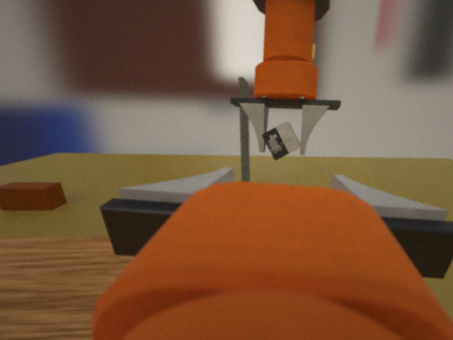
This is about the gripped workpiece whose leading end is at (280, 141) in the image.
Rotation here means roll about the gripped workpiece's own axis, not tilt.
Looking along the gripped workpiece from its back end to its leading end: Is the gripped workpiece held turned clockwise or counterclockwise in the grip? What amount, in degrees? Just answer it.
31° clockwise

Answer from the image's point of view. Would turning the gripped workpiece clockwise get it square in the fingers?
yes

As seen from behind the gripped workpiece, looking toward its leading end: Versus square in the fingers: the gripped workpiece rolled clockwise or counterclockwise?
clockwise

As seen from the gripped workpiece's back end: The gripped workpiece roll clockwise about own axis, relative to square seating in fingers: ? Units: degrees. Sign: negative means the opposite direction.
31
